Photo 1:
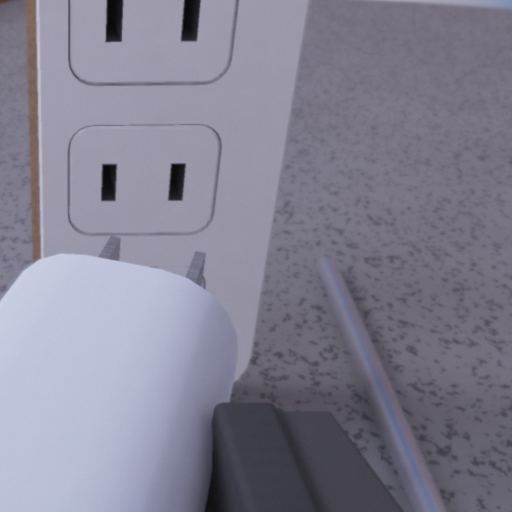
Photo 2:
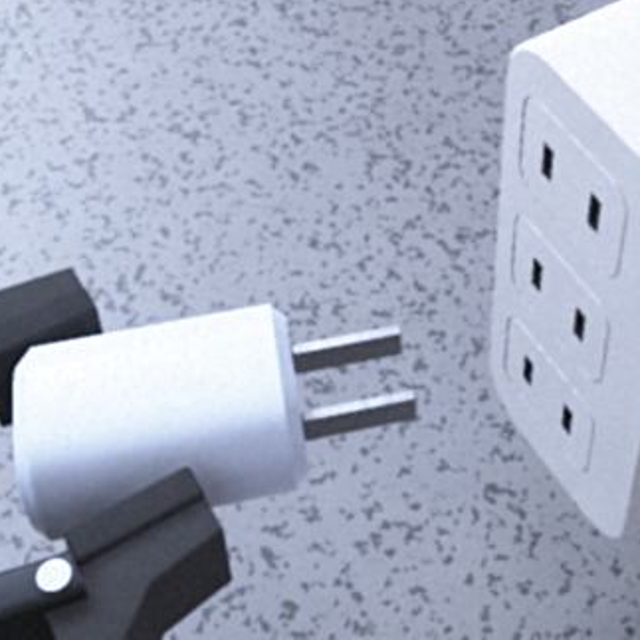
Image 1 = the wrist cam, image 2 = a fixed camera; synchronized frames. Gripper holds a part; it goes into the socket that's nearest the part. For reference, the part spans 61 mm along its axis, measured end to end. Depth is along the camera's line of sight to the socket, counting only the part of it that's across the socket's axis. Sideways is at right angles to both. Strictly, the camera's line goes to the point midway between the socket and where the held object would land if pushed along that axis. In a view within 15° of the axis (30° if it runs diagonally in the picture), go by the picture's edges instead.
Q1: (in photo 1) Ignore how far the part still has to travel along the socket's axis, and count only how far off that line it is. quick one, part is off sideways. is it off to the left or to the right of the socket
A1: to the left
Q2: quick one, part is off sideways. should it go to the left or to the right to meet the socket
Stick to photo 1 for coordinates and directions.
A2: to the right
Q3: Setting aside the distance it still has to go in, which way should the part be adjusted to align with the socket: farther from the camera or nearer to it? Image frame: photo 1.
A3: Farther
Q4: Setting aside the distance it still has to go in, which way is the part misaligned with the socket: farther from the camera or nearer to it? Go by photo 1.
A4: Nearer
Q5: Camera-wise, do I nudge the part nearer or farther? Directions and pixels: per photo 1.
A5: farther
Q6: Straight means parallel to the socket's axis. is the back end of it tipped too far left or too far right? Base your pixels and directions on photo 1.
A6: left
